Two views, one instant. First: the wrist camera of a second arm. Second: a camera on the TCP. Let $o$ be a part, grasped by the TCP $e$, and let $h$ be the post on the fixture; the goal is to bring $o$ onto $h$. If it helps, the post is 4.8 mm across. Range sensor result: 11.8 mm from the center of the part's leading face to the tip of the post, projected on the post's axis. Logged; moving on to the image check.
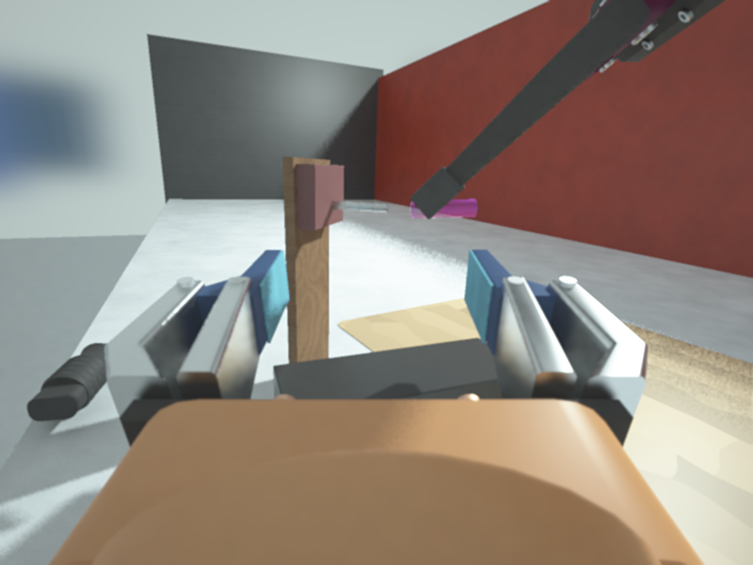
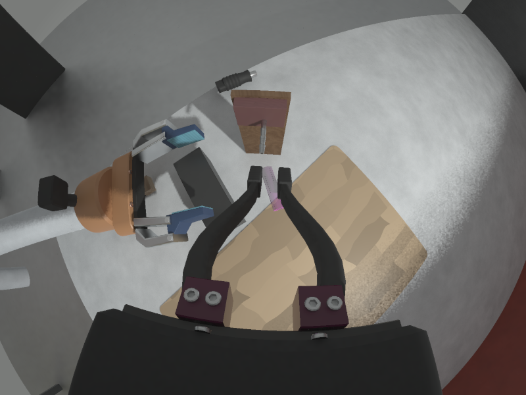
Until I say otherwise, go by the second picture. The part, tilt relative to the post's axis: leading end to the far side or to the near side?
far side

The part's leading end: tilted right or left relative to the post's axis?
left

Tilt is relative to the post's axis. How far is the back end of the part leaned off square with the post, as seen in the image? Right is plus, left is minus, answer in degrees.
21°

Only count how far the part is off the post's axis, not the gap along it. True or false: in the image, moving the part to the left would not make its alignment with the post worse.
True

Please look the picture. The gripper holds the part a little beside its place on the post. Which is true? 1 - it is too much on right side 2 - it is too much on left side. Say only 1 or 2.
1
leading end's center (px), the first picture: [412, 209]
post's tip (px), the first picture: [387, 208]
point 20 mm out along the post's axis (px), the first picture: [427, 210]
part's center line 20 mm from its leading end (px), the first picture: [451, 208]
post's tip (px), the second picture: [261, 153]
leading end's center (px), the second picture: [266, 168]
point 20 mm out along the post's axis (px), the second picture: [259, 178]
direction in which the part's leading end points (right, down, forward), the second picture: [-0.30, -0.93, 0.19]
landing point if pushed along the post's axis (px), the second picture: [266, 153]
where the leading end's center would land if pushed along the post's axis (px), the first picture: [388, 207]

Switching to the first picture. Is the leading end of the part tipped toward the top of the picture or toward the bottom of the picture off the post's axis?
down

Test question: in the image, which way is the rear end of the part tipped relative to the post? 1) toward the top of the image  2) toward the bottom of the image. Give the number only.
1
